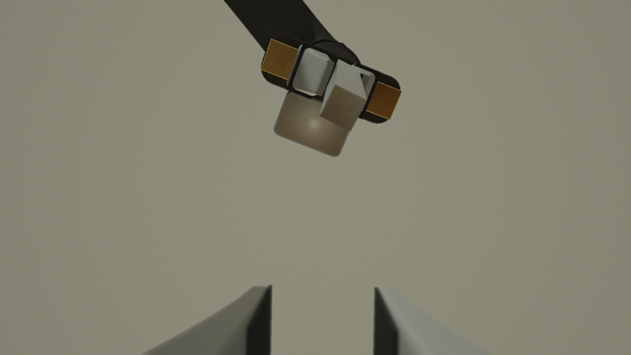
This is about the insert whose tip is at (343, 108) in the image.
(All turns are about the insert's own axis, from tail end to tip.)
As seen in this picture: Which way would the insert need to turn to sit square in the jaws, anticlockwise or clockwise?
Anticlockwise
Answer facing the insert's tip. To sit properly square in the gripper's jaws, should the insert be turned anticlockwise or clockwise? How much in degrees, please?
Anticlockwise, 5 degrees
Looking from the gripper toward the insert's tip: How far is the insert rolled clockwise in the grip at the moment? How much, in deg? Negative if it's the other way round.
-5
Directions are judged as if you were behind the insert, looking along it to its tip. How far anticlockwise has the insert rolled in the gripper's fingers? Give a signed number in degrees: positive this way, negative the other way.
+5
